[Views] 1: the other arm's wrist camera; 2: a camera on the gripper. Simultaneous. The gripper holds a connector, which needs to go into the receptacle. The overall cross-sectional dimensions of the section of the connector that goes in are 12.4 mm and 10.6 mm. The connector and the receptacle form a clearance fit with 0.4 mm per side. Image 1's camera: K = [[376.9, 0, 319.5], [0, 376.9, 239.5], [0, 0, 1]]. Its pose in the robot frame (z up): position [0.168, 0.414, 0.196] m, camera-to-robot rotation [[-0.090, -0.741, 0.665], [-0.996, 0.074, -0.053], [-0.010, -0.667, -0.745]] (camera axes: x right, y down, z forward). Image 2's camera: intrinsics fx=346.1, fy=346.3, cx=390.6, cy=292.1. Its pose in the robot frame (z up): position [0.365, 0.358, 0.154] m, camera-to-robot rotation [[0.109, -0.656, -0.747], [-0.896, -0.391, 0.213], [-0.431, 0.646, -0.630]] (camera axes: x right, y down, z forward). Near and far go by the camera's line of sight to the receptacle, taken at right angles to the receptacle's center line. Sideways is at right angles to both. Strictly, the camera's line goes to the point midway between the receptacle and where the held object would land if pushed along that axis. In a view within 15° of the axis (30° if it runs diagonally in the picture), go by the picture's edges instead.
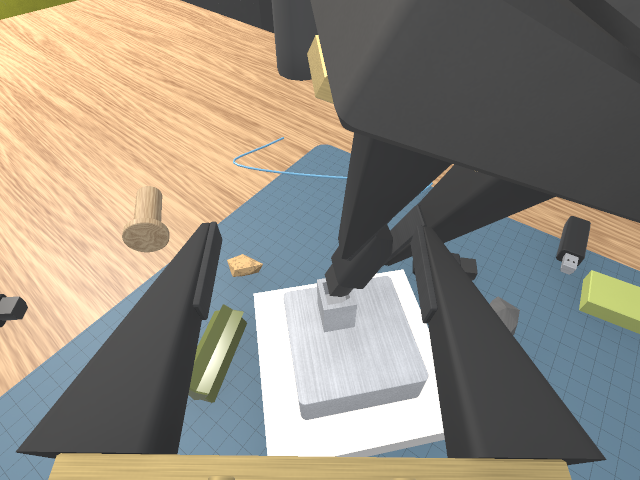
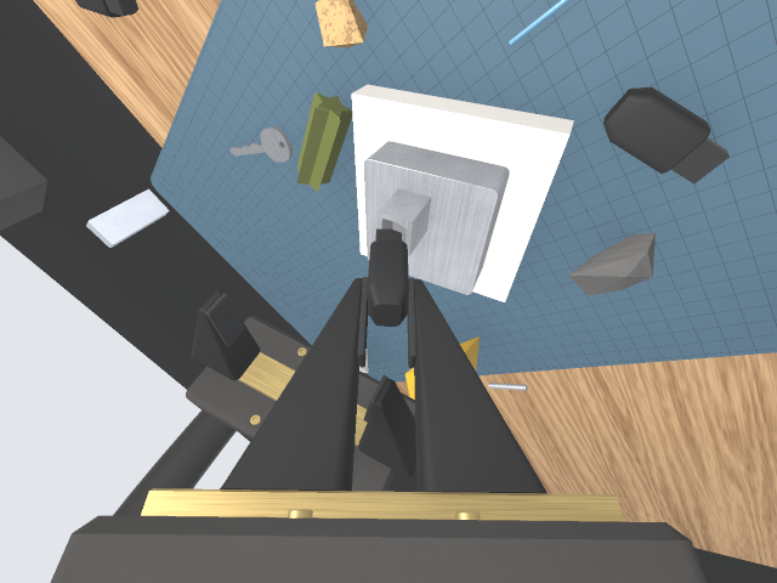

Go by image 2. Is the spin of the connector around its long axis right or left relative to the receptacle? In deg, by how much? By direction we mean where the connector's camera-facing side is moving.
0 degrees

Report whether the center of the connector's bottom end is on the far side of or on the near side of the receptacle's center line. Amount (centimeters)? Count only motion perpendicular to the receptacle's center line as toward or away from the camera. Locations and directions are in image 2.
far side, 0.01 cm

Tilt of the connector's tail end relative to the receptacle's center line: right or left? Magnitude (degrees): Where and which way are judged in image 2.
right, 22 degrees

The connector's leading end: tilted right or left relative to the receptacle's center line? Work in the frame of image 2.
left

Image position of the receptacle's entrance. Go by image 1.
(336, 291)

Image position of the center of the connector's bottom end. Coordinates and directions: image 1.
(336, 286)

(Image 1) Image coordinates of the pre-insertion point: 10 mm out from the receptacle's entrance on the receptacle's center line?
(337, 279)

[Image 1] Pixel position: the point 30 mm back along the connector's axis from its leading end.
(367, 245)

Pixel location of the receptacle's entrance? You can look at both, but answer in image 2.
(393, 234)

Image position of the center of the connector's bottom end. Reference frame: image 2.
(389, 240)

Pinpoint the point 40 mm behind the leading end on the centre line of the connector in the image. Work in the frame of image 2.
(387, 314)

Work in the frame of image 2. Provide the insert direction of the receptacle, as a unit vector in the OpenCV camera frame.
[0.43, -0.65, 0.63]

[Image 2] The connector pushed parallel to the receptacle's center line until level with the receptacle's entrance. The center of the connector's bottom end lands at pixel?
(393, 234)

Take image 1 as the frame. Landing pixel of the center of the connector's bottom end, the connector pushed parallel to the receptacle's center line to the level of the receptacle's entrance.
(336, 291)
